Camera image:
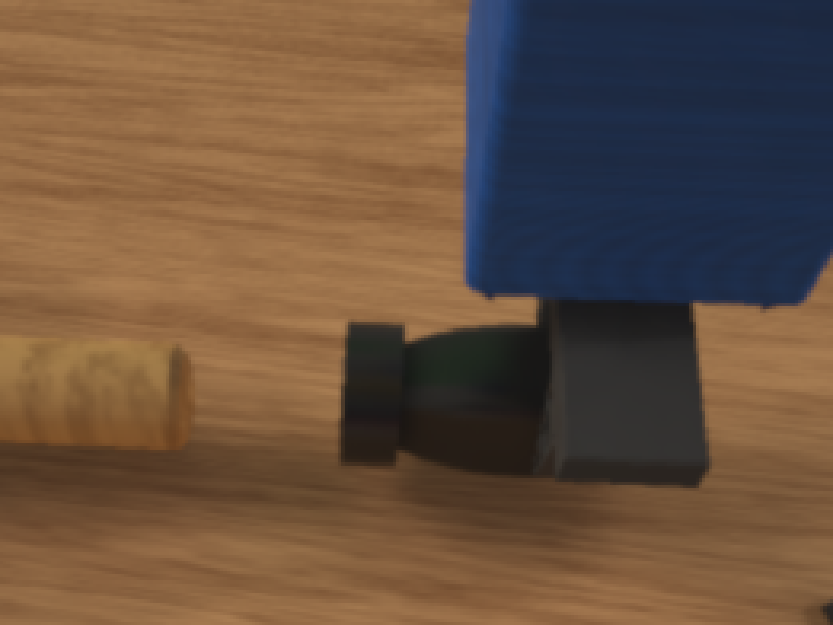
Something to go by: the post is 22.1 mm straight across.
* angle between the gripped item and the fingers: 90°
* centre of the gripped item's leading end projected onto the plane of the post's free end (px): (184, 387)
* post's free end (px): (187, 398)
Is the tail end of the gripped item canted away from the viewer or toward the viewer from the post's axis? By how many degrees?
0°
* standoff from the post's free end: 34.2 mm
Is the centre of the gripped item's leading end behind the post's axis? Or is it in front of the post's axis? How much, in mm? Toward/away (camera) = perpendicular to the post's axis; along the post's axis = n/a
Unclear from this view: probably between 13.0 mm in front and 2.0 mm behind. I'd look again from closer, or from another side.
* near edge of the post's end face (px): (179, 398)
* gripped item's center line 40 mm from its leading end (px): (532, 403)
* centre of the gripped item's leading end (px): (344, 394)
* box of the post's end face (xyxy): [179, 354, 194, 441]
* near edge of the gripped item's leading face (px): (341, 394)
